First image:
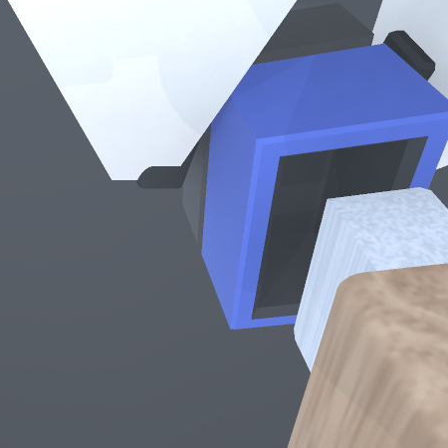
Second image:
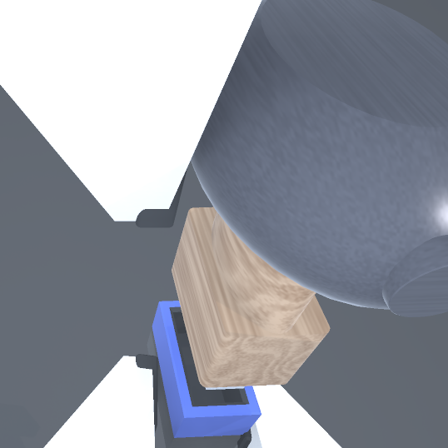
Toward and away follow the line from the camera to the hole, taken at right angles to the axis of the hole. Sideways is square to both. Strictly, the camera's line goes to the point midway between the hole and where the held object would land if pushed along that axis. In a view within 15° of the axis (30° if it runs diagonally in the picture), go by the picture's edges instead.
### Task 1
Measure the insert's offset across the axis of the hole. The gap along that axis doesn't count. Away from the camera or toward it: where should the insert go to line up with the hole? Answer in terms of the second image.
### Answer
Away from it
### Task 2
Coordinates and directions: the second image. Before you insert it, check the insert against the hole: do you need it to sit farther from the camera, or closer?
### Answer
Farther
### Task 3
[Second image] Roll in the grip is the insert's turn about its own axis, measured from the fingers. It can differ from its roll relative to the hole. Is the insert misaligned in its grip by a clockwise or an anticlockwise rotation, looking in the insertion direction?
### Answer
Anticlockwise
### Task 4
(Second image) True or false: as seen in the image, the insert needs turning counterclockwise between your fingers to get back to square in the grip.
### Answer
False
